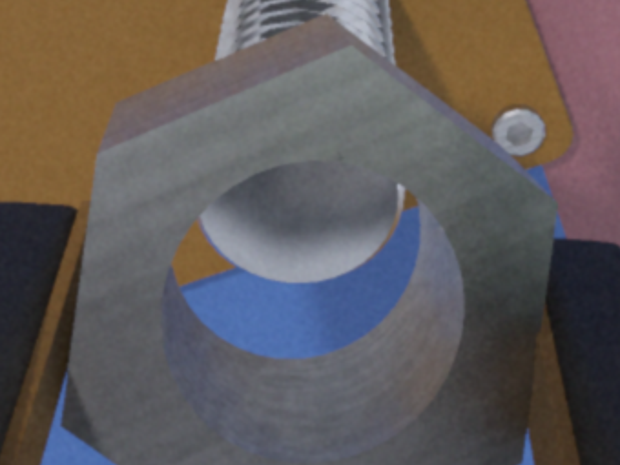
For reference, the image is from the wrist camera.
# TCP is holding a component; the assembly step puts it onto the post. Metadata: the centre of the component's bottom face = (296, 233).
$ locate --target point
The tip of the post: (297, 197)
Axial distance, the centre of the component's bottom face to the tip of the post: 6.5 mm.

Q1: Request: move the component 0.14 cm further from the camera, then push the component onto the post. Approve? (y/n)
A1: No. Swing the component's rear end 5 degrees to the left and 17 degrees further from the camera, pivoting on its leading end. Then make that move, and push it straight on.

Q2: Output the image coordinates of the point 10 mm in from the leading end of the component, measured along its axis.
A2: (309, 288)

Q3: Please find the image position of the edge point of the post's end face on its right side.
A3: (398, 202)

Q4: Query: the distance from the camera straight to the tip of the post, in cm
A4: 8.8 cm

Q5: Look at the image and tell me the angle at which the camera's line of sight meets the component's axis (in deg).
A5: 18

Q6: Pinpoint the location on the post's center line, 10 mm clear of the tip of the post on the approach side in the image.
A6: (292, 284)

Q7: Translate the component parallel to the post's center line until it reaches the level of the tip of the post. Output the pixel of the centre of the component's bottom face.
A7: (299, 180)
